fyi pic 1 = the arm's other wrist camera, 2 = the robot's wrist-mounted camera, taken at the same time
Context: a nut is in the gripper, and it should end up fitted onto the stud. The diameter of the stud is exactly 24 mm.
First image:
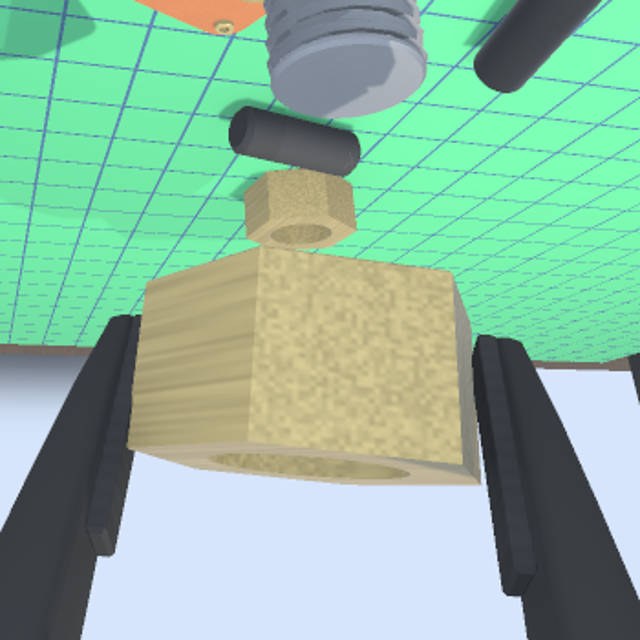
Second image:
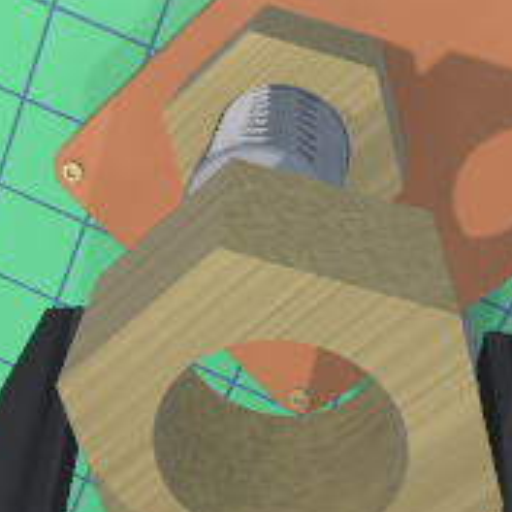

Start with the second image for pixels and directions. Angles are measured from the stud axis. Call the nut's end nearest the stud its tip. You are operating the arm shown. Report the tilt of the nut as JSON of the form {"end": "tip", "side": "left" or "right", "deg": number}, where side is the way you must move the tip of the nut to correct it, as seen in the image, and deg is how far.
{"end": "tip", "side": "right", "deg": 6}

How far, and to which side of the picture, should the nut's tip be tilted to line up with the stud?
6° to the right

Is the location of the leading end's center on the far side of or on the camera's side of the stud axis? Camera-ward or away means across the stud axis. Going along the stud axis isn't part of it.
camera's side

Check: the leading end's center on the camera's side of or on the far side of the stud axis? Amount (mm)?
3.7 mm to the camera's side
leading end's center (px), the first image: (312, 301)
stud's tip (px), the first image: (348, 84)
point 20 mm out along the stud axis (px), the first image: (362, 210)
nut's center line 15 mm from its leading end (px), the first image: (308, 420)
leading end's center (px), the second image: (282, 327)
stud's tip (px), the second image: (256, 218)
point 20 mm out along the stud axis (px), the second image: (233, 285)
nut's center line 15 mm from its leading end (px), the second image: (279, 412)
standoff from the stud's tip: 31.7 mm
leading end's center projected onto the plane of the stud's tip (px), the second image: (309, 211)
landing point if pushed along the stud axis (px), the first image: (295, 94)
